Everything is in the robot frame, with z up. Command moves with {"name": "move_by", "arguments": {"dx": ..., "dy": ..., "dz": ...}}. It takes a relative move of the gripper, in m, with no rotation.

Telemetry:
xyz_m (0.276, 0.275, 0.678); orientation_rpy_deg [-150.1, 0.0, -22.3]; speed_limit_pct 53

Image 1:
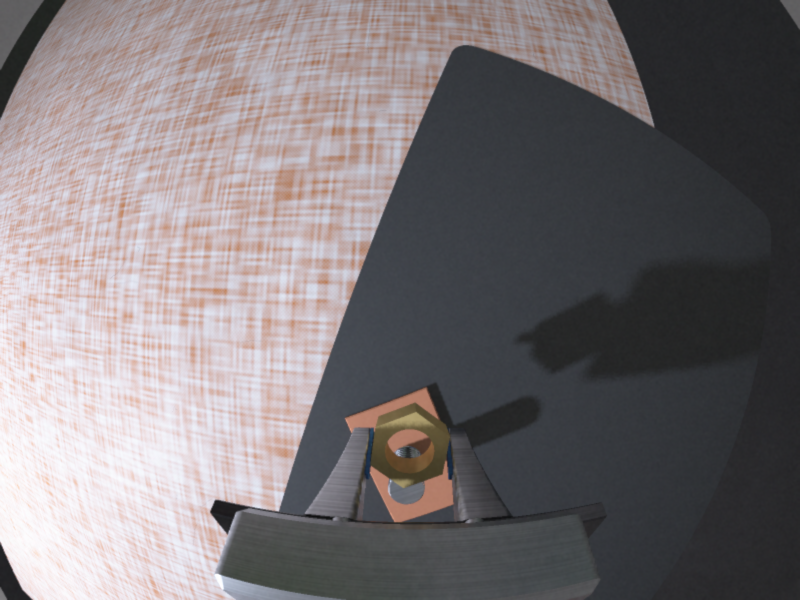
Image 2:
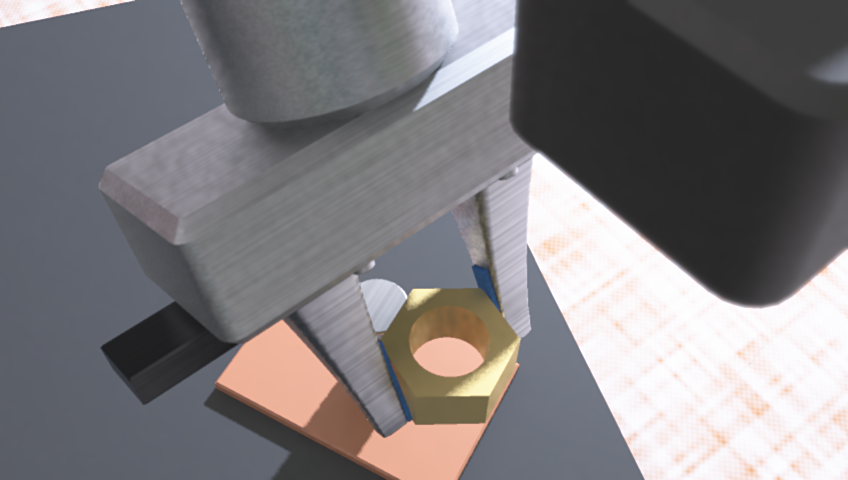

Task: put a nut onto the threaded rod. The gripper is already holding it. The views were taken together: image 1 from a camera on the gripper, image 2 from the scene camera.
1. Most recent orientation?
[-150.1, 0.0, -22.3]
